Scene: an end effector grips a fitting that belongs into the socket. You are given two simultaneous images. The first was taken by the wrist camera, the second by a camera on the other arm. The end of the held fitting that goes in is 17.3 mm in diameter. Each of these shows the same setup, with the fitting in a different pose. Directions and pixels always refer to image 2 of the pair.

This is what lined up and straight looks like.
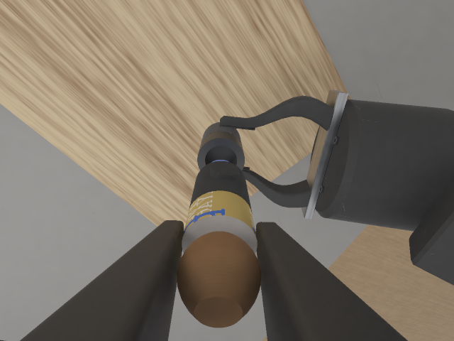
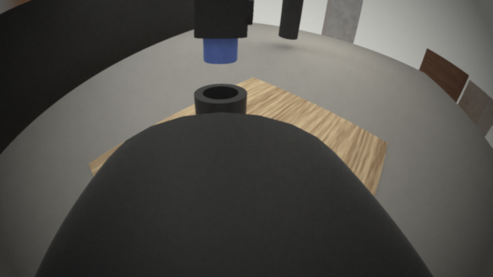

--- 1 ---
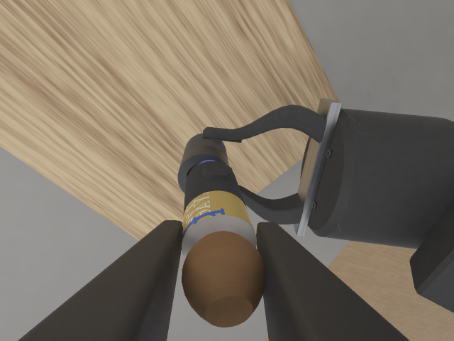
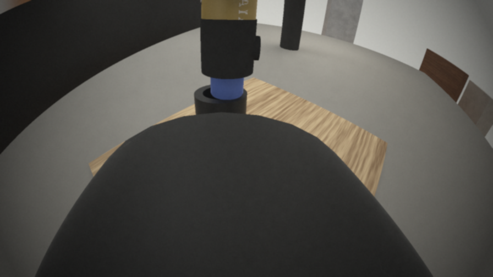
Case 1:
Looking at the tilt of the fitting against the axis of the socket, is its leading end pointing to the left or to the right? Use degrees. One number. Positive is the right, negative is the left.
0
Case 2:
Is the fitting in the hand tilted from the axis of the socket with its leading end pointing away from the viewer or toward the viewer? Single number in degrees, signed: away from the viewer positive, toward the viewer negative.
4
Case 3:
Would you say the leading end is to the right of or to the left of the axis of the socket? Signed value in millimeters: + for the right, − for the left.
3.5
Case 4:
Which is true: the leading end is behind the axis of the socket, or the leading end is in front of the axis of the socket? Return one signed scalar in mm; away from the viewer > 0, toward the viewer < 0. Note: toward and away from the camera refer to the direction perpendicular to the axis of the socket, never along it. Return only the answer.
-2.6
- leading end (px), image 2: (226, 92)
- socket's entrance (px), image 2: (220, 92)
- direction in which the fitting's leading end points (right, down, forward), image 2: [-0.06, 0.78, 0.62]
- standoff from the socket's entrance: 0.7 mm

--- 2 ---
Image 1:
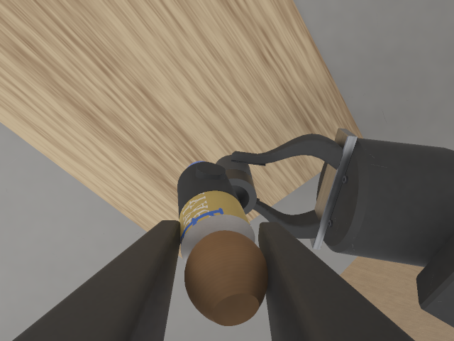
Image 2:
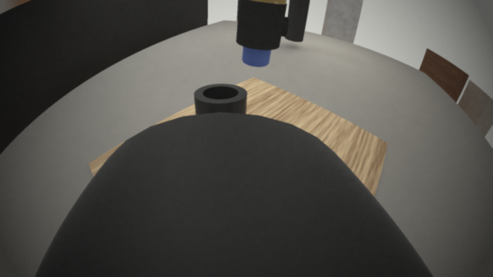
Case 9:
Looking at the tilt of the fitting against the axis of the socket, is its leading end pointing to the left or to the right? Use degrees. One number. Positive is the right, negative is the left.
-2
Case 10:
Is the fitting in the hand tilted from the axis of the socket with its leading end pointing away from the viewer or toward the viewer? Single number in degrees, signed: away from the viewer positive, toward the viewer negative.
11
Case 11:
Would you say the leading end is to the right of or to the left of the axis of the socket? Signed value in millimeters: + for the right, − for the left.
19.9
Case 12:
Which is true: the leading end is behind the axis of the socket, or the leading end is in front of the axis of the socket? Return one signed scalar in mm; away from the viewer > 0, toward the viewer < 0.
22.9
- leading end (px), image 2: (255, 61)
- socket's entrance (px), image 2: (220, 92)
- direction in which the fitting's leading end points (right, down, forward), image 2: [-0.09, 0.69, 0.72]
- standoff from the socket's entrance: 13.0 mm

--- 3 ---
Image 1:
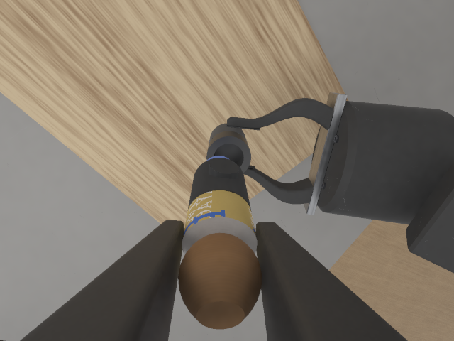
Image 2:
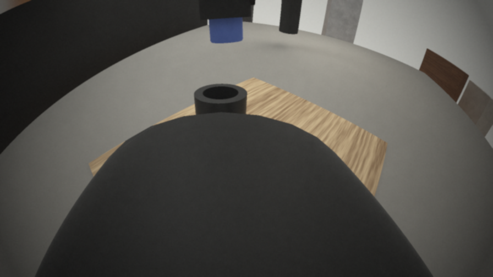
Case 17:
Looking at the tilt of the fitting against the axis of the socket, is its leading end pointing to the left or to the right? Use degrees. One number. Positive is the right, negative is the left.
4
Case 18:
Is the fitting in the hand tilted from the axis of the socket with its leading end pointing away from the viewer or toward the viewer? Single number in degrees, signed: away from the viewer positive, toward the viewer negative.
2
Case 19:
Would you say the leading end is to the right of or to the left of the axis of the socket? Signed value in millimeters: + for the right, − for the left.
3.2
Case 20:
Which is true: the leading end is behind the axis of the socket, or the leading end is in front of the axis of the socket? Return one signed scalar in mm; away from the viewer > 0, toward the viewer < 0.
6.5
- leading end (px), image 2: (226, 40)
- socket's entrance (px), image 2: (220, 92)
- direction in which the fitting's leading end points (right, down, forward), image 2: [0.03, 0.80, 0.60]
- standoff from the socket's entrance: 27.6 mm

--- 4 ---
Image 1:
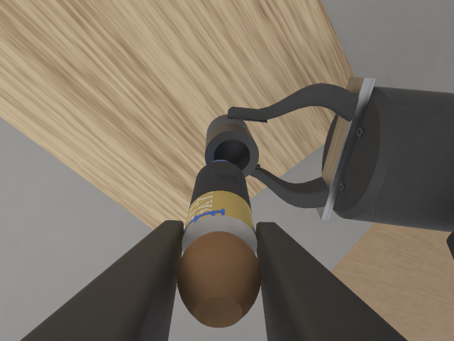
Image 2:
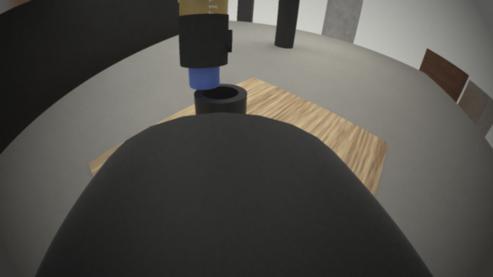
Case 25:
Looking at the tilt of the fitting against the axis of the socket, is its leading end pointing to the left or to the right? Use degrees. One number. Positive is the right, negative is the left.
0
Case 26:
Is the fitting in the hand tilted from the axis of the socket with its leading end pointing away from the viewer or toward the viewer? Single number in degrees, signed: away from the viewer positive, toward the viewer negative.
-2
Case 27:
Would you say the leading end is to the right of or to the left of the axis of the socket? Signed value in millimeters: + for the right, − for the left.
-8.8
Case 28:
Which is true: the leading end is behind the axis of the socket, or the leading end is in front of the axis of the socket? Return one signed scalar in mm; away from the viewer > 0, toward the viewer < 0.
5.9
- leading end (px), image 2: (204, 85)
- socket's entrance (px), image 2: (220, 92)
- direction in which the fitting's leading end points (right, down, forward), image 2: [-0.04, 0.84, 0.54]
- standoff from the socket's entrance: 2.4 mm
